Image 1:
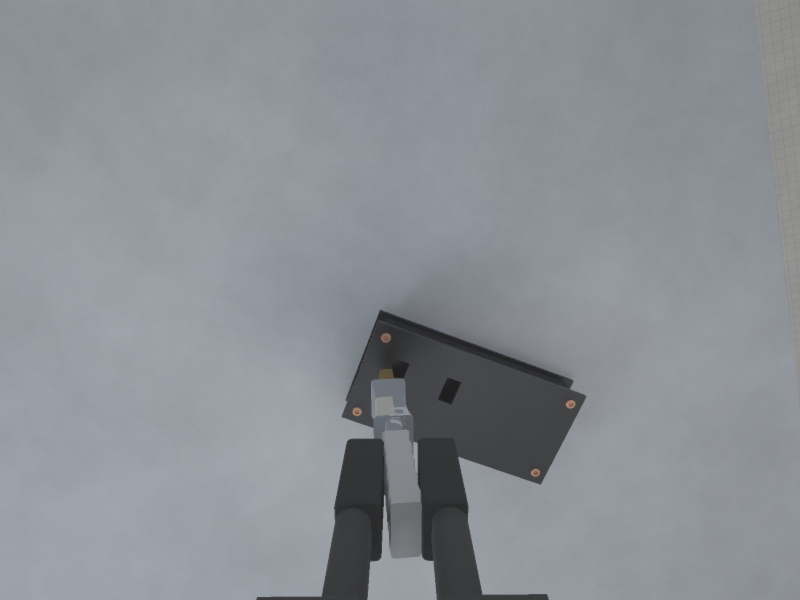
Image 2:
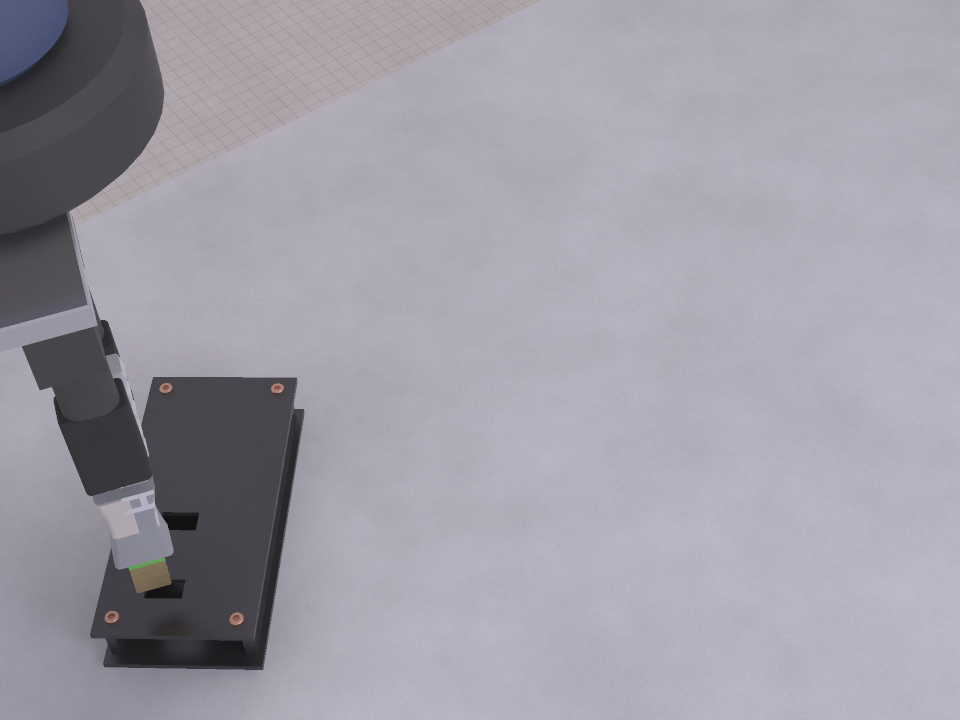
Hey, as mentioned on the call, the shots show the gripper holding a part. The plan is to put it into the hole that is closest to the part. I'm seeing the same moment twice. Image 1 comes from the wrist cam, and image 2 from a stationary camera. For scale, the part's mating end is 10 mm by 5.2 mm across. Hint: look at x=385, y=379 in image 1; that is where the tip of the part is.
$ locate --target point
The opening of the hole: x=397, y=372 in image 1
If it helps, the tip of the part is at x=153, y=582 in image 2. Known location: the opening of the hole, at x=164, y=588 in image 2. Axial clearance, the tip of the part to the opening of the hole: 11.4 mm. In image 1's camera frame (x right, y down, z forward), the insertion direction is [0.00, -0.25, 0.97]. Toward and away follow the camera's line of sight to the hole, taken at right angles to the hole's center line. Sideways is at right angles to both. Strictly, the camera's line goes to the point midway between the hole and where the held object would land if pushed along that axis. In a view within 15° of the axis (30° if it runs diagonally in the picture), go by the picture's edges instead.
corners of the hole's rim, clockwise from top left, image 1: x=395, y=358, x=409, y=363, x=400, y=386, x=386, y=381
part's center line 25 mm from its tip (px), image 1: x=389, y=410
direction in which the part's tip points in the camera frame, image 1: [-0.09, -0.28, 0.96]
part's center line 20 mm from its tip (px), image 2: x=138, y=536
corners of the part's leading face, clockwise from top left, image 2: x=135, y=580, x=167, y=571, x=170, y=584, x=137, y=593
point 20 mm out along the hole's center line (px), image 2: x=150, y=549
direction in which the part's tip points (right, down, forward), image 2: [0.06, 0.72, 0.69]
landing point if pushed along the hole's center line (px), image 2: x=161, y=604
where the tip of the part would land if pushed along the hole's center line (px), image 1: x=386, y=368
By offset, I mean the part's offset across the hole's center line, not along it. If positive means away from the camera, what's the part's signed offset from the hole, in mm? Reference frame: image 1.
-2 mm
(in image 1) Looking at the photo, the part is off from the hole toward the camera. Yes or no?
Yes
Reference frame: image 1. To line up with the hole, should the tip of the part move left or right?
right
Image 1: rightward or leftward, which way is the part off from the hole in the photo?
leftward
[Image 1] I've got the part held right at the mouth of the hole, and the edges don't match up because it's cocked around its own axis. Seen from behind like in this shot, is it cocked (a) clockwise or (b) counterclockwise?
b
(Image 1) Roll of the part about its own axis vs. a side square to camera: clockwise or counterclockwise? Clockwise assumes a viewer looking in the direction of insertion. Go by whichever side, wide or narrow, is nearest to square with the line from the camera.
clockwise
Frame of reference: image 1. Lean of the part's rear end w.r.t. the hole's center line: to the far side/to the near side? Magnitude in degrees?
2° to the far side
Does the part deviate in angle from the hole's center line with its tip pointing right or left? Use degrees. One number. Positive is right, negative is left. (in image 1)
-5
